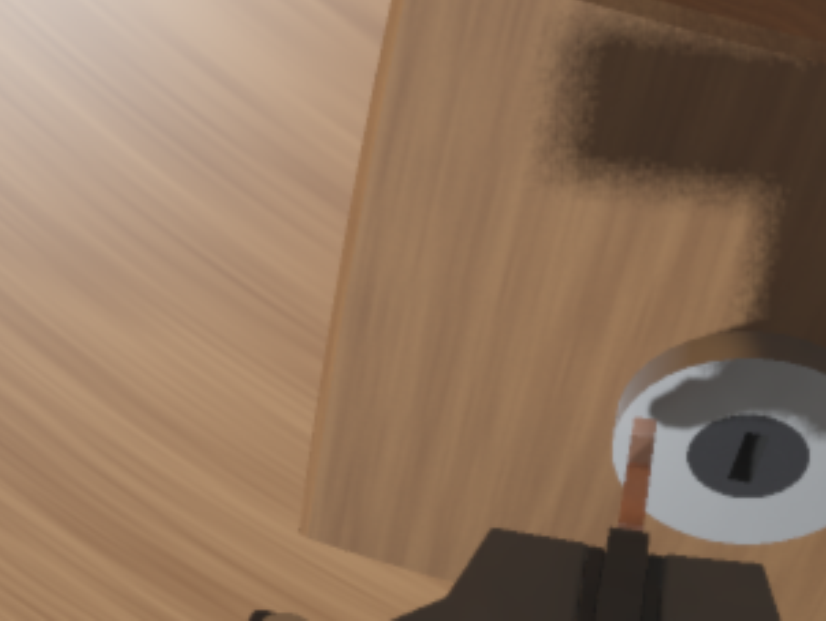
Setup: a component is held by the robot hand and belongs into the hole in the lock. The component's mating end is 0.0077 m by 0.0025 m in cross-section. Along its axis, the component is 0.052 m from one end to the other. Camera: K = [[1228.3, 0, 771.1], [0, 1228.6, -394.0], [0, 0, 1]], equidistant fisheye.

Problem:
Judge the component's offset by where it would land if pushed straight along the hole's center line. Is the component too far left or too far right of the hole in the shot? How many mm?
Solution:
Left, 11.5 mm
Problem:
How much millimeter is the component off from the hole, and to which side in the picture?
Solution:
11.5 mm to the left
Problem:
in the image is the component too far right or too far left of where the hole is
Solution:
too far left
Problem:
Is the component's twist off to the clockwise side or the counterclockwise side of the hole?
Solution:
counterclockwise
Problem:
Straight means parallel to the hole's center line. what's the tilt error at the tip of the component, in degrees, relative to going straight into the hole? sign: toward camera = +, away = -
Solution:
+2°
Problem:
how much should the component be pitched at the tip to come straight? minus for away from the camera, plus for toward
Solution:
-2°
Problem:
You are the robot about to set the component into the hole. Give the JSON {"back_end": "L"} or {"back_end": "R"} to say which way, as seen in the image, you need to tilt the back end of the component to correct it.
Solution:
{"back_end": "R"}
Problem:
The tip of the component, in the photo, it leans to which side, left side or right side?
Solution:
right
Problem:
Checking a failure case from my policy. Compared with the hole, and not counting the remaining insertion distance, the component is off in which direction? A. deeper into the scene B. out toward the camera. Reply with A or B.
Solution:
B
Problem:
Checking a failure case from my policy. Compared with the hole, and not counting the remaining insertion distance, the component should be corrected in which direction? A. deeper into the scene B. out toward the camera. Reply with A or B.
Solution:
A
